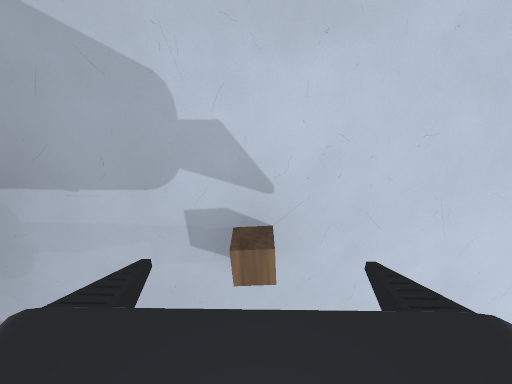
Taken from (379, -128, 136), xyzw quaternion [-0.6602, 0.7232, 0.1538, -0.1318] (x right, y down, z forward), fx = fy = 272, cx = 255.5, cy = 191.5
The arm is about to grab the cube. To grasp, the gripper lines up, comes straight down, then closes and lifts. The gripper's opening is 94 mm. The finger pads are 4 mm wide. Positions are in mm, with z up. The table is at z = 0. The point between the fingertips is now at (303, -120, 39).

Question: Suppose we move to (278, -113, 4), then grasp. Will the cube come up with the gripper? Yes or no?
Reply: Yes
